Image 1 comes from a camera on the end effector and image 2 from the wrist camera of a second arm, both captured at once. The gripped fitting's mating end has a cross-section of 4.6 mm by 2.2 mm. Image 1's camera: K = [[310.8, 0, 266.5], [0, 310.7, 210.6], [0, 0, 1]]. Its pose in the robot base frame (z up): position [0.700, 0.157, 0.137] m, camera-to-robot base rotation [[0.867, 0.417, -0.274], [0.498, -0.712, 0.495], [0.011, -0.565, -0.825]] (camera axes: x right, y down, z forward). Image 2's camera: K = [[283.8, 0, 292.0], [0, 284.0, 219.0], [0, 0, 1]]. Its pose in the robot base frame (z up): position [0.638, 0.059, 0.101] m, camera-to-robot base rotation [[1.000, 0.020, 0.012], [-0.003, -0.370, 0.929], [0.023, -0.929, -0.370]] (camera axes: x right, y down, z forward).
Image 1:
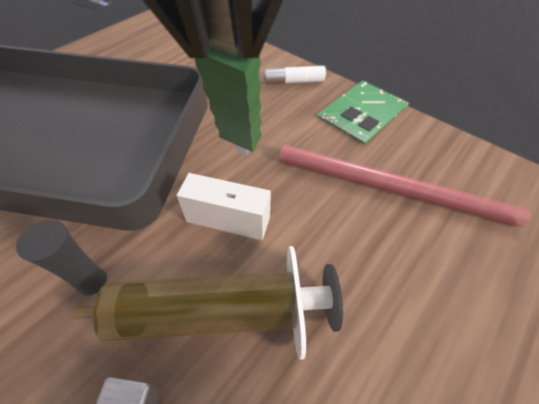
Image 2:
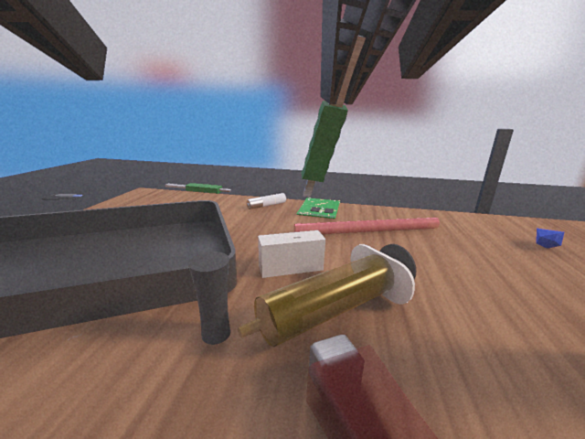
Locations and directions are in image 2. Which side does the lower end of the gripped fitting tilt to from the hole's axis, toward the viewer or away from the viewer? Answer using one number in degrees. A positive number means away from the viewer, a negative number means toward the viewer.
+20
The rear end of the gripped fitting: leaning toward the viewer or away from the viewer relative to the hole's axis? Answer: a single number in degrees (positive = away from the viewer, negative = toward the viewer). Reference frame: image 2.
-20
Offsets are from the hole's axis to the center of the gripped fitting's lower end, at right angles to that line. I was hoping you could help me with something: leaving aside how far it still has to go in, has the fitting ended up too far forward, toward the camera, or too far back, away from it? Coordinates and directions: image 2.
back
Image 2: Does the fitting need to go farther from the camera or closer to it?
Closer to the camera, by 5 mm.
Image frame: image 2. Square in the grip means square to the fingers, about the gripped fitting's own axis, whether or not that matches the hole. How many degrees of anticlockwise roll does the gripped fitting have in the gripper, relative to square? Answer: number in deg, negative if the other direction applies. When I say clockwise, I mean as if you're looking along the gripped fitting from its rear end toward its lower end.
-26
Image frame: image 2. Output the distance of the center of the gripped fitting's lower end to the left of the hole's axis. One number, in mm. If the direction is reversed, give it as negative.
-5
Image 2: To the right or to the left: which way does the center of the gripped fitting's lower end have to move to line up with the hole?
Left
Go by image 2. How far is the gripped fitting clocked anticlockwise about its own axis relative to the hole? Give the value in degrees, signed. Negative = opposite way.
-10
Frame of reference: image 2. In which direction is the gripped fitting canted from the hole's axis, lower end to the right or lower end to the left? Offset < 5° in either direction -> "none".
Left
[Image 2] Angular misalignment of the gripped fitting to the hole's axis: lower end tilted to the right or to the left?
Left
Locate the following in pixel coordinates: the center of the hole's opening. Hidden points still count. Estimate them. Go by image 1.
(230,195)
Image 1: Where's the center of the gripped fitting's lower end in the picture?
(243,151)
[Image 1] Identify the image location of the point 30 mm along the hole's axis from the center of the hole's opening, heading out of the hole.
(223,148)
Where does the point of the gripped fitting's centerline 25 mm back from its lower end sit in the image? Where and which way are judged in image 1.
(237,120)
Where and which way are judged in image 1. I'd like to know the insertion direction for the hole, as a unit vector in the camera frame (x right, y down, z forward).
[-0.01, 0.57, 0.82]
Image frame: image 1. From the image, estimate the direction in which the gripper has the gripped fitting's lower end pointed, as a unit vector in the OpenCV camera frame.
[-0.01, 0.20, 0.98]
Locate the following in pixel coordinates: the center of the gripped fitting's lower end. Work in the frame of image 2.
(306,195)
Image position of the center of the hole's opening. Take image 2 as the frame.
(297,237)
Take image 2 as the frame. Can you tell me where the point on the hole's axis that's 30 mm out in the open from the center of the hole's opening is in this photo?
(298,192)
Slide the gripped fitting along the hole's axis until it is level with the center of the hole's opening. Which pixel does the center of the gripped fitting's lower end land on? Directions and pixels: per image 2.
(304,234)
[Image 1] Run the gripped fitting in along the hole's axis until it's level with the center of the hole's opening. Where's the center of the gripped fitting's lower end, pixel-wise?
(246,192)
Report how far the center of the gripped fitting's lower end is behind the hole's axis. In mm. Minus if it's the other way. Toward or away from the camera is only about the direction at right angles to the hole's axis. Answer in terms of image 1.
+1
